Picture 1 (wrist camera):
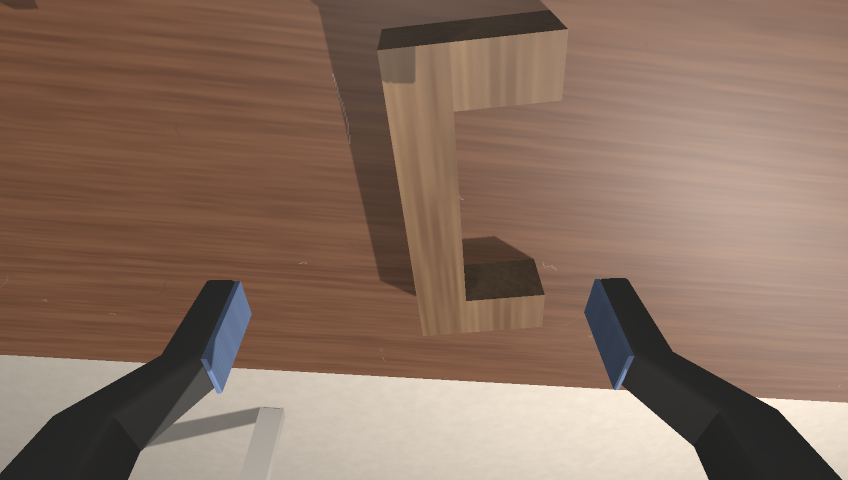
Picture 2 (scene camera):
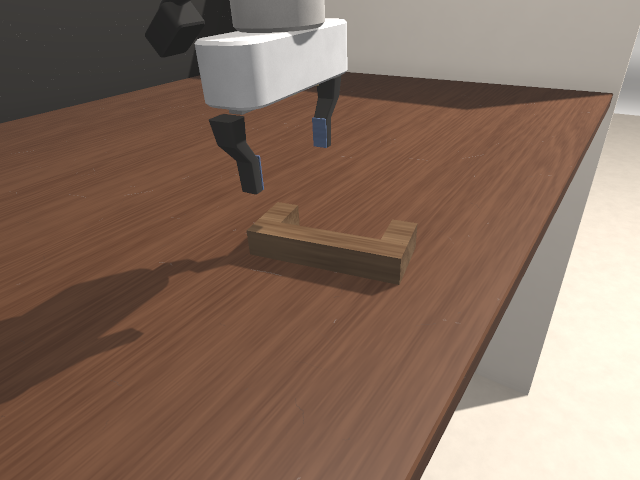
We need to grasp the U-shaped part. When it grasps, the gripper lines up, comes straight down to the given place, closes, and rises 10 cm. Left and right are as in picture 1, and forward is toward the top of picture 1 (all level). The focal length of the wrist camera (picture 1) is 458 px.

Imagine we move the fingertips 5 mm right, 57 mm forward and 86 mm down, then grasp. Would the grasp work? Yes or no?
No
